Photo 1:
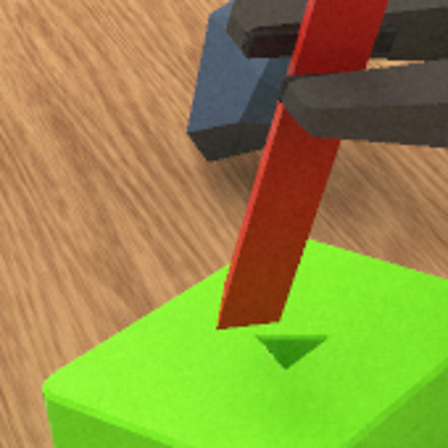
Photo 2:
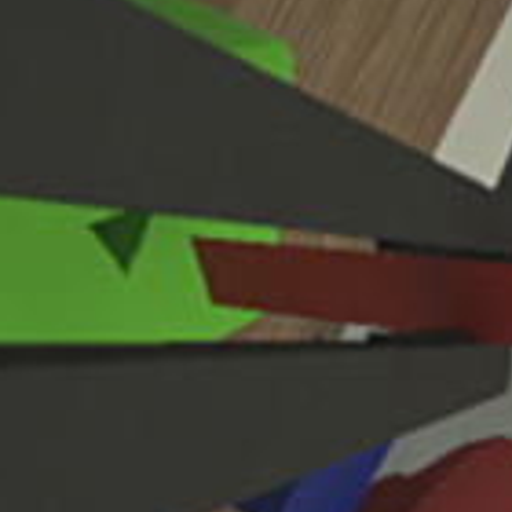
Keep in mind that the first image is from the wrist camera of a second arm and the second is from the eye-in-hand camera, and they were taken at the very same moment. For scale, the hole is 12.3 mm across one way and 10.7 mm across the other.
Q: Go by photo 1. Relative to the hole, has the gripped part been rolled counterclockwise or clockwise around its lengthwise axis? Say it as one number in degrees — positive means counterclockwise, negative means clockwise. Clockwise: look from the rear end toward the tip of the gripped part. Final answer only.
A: -26
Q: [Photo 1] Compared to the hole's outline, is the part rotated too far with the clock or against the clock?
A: with
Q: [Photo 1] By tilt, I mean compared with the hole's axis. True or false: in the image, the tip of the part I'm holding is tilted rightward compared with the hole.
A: False
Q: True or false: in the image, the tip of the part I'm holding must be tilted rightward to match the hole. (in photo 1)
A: True
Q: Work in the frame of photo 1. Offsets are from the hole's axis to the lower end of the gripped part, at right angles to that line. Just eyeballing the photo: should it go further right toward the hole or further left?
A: It should go further right.
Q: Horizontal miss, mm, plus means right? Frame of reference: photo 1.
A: -7.8 mm
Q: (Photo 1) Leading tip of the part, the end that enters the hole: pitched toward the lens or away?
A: Away
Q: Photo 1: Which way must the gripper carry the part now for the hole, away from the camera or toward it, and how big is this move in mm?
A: Away from the camera, 3.8 mm.
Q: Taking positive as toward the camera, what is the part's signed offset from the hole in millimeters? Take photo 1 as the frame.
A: +3.8 mm
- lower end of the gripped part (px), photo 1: (240, 312)
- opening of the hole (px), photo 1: (290, 346)
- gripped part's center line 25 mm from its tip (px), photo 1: (276, 196)
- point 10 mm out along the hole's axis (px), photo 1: (285, 296)
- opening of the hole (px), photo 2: (127, 234)
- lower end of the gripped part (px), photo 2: (217, 262)
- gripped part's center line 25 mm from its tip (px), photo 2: (338, 275)
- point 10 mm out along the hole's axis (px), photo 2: (177, 261)
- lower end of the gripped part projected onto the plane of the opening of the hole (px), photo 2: (171, 237)
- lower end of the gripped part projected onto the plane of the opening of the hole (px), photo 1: (245, 361)
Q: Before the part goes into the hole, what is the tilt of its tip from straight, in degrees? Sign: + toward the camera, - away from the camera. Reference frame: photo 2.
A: -16°
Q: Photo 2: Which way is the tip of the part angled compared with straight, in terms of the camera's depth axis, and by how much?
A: Away from the camera, 16°
